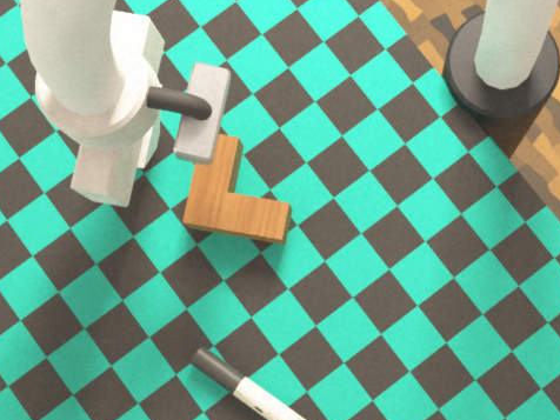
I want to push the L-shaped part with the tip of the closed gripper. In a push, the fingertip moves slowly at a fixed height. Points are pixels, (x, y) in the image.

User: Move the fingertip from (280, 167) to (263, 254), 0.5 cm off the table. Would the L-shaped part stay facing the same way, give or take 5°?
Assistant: No
